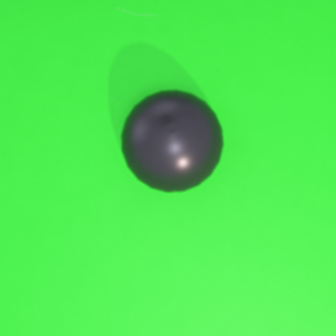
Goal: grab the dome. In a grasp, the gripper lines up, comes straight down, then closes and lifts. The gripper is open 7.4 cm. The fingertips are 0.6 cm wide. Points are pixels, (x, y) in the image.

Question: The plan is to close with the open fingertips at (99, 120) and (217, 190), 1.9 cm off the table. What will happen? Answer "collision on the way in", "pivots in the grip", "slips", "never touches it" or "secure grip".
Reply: slips
